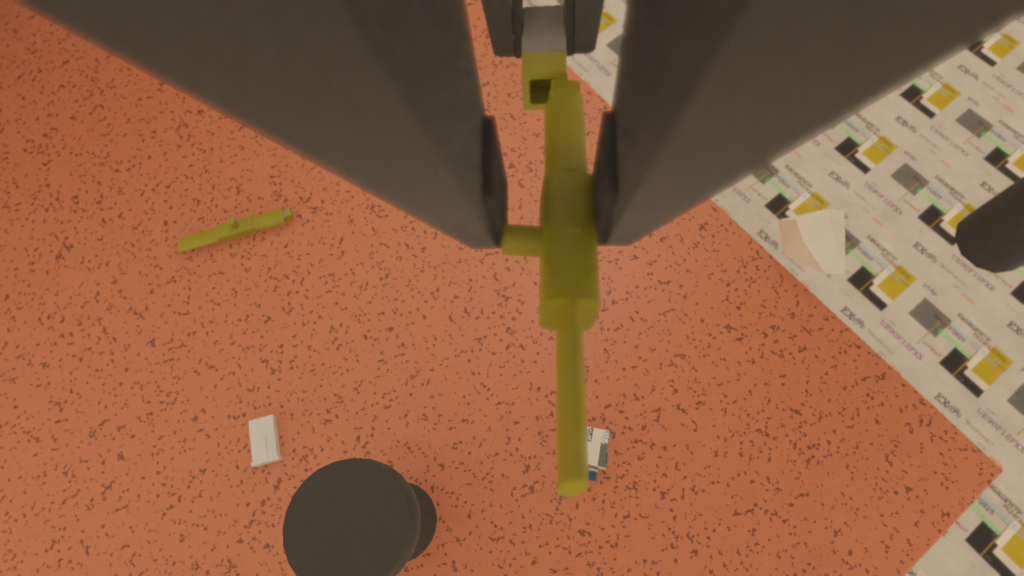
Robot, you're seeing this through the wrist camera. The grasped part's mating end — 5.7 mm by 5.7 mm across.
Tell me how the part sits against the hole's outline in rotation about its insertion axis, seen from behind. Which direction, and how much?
Clockwise, 8 degrees

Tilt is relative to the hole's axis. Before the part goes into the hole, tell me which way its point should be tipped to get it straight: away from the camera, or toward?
Away

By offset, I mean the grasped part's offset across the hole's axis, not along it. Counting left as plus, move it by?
3.9 mm

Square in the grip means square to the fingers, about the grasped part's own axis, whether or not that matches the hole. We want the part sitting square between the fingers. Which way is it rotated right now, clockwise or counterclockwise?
Right now it's rotated clockwise, by 8°.

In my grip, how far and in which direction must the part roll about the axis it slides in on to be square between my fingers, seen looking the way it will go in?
8° counterclockwise

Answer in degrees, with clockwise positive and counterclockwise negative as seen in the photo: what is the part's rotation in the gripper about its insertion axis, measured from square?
+8°
